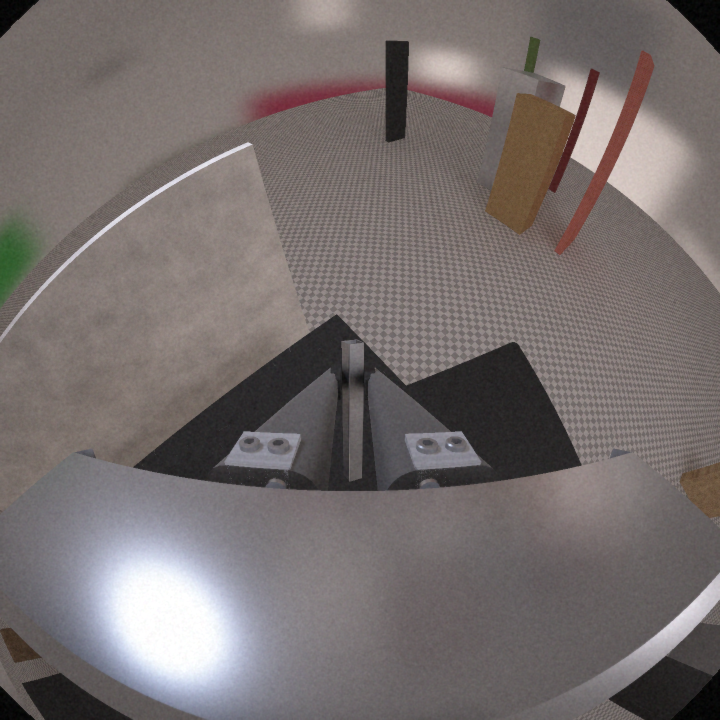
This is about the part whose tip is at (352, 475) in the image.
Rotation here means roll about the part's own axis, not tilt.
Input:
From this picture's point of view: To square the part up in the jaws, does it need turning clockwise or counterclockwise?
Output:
Clockwise
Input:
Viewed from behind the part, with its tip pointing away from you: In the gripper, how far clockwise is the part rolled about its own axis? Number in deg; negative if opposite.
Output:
-26
